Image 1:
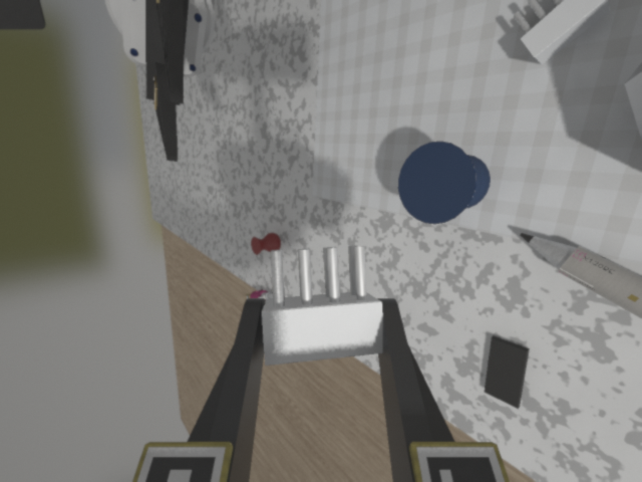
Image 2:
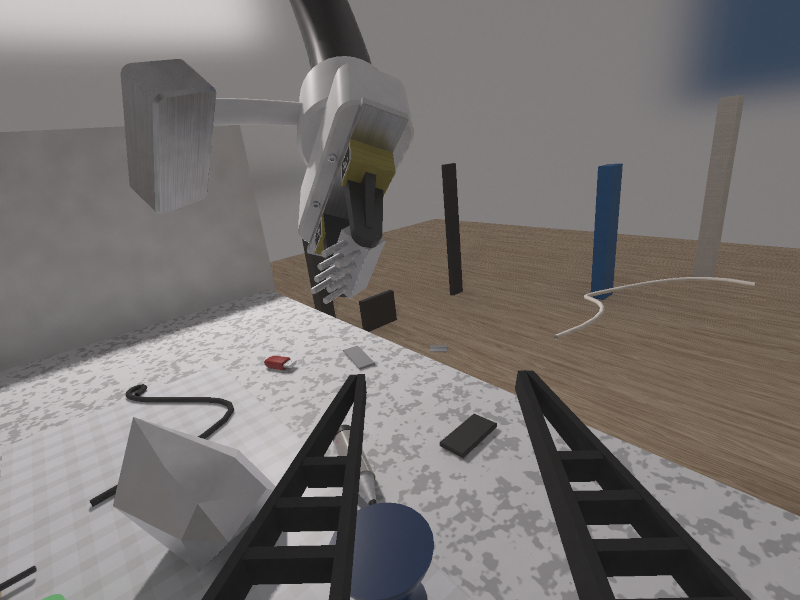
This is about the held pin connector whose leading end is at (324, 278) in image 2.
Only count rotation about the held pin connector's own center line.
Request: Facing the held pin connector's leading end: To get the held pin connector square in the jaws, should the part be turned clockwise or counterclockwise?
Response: clockwise
